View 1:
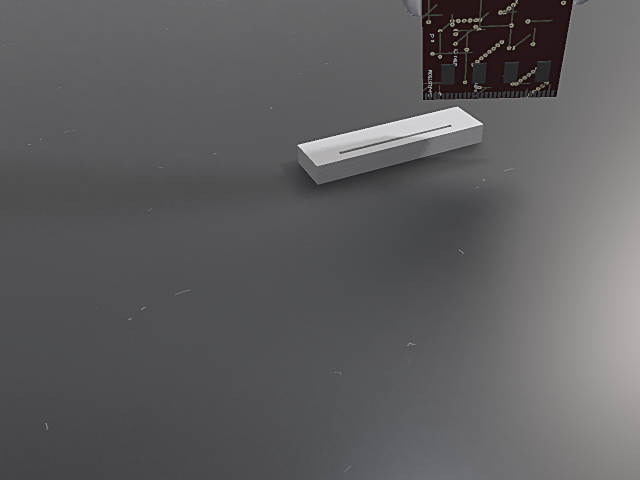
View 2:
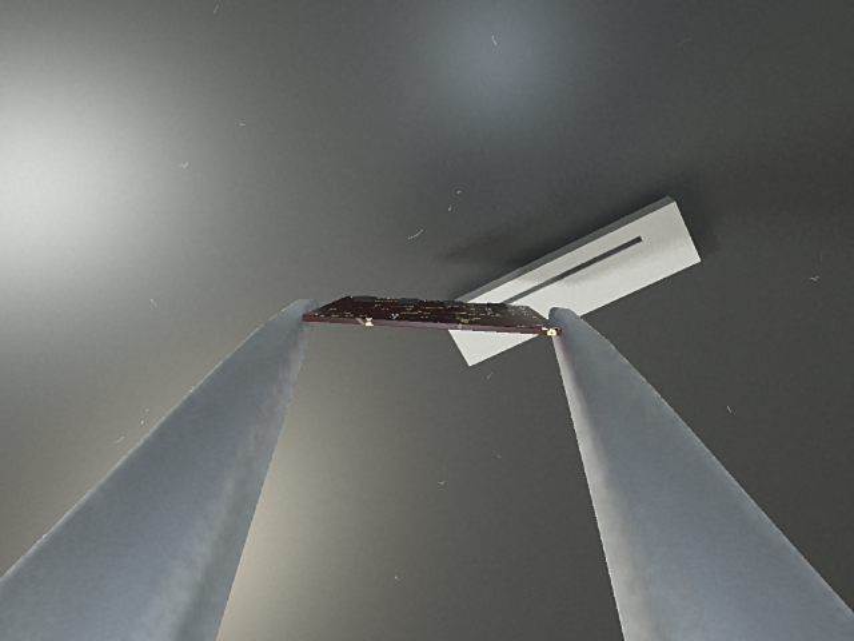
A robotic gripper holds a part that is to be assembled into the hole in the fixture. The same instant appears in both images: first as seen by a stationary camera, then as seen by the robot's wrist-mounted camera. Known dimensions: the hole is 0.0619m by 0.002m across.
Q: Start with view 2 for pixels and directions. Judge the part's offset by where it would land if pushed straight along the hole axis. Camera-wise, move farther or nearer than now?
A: Nearer
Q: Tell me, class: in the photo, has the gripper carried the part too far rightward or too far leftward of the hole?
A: It has carried it too far leftward.
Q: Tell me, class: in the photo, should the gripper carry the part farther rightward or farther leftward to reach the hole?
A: It should carry it farther rightward.
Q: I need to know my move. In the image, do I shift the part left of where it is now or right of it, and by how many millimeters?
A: Right of it, 43 mm
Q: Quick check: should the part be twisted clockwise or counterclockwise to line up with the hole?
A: counterclockwise
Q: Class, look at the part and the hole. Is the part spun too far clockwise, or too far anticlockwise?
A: clockwise
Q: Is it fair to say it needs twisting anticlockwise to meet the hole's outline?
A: Yes
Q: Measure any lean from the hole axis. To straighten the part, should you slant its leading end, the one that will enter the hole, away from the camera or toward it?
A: toward
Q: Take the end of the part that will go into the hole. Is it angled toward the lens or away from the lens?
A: Away from the lens
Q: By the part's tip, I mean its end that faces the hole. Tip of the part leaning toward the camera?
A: No
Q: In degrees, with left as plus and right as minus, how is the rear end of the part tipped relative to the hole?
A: -4°
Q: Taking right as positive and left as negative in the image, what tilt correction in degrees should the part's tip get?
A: 4°
